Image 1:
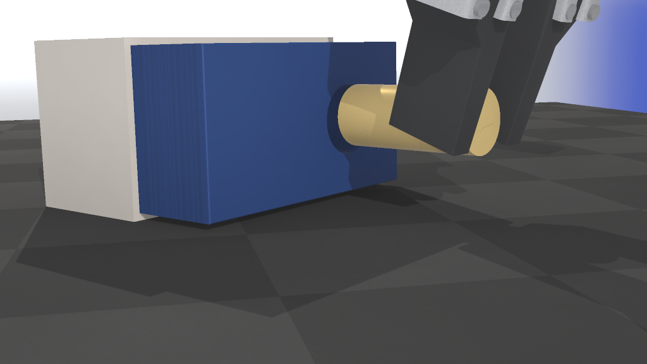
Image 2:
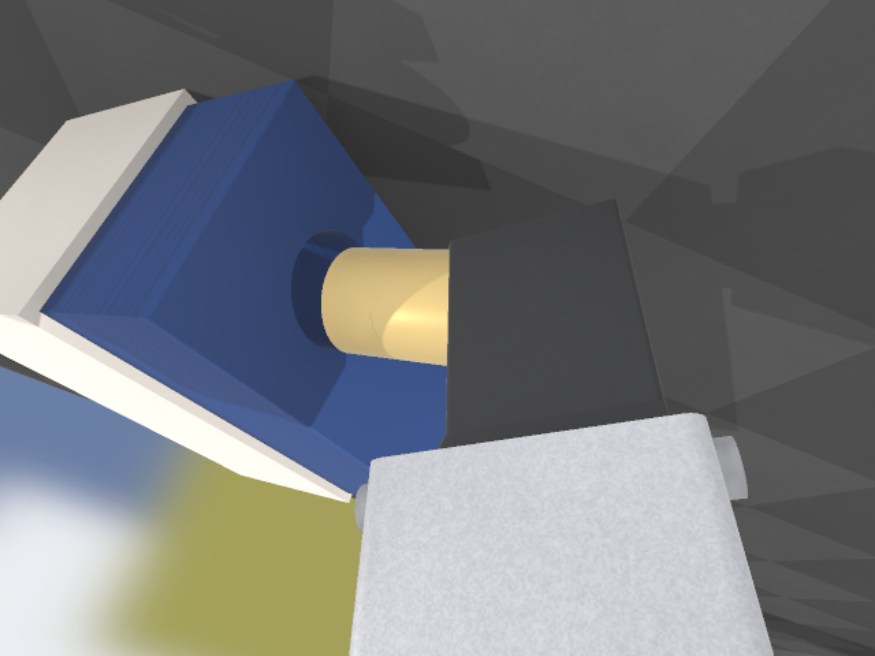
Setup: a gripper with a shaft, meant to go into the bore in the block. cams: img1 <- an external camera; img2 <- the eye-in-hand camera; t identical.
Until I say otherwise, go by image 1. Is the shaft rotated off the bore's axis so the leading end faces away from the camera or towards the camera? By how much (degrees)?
Away, 5 degrees
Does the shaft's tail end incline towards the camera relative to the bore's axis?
Yes
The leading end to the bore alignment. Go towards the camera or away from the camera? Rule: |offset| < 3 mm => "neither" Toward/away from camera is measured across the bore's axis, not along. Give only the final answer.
neither
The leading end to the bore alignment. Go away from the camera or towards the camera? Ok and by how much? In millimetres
Away, 1.3 mm
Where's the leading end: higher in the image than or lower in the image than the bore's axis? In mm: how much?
Higher, 1.4 mm
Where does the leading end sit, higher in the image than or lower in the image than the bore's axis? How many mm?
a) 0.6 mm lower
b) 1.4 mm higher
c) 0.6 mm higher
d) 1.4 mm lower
b
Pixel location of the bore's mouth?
(348, 118)
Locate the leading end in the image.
(358, 114)
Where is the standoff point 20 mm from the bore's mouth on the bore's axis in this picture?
(399, 121)
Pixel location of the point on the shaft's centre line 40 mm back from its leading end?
(463, 120)
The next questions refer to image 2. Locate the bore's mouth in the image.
(335, 290)
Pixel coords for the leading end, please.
(355, 300)
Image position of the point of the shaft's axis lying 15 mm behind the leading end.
(425, 306)
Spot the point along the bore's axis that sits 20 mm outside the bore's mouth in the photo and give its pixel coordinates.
(423, 291)
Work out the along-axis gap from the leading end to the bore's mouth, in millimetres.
4.9 mm
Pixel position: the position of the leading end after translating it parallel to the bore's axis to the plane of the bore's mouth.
(335, 300)
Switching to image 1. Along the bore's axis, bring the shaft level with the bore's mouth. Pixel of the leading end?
(346, 114)
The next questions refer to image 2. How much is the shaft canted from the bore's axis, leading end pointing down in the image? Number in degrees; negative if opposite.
-2
